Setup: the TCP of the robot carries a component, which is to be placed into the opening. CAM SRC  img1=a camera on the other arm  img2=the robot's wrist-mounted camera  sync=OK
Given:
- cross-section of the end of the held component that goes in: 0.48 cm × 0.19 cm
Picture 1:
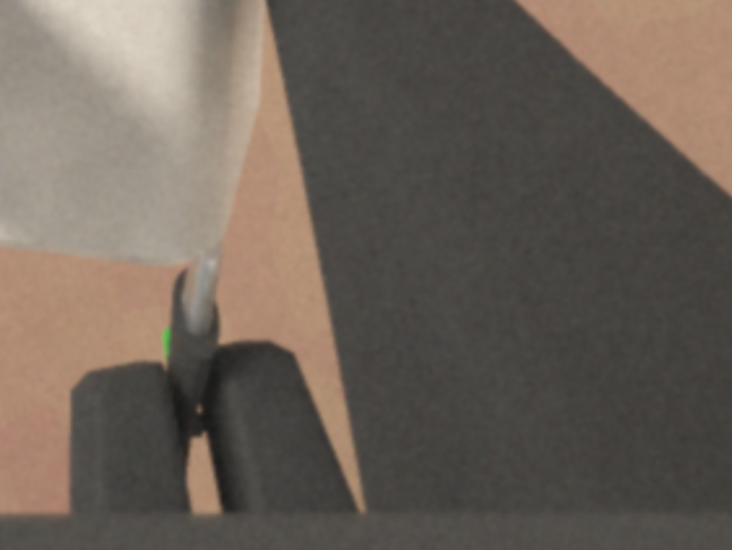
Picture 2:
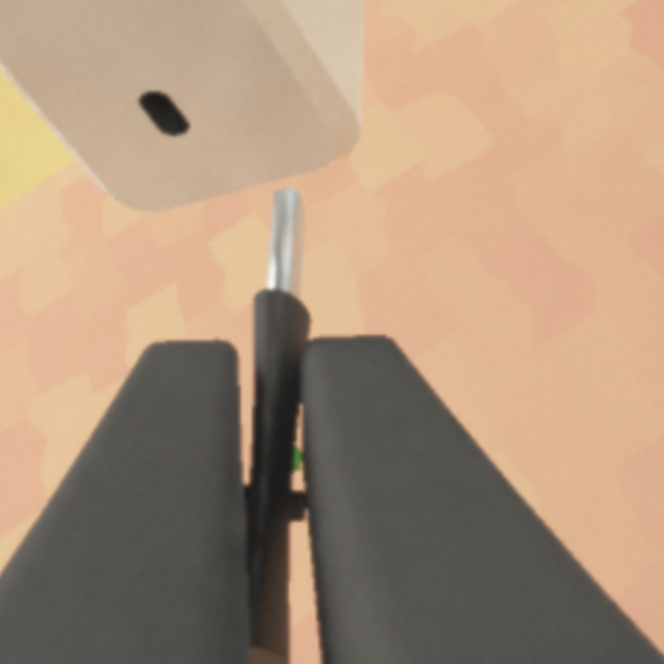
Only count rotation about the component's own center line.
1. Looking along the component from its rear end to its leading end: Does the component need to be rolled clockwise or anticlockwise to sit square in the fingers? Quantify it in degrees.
10 degrees clockwise
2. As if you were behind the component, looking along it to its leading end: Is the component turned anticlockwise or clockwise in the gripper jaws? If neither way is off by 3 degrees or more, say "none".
anticlockwise
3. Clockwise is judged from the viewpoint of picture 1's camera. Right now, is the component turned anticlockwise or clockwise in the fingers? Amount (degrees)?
10 degrees clockwise
